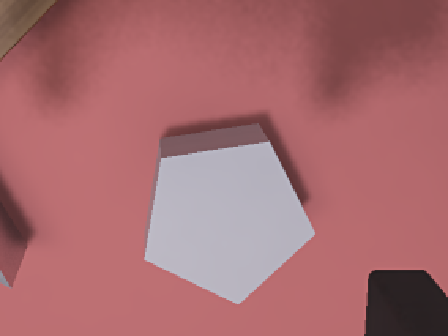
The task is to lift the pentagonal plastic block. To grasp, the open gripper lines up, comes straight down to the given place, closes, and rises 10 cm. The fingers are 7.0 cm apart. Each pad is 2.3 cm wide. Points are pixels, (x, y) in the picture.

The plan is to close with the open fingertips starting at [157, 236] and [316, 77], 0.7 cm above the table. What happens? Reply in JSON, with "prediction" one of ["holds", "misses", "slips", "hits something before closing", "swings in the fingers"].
{"prediction": "hits something before closing"}
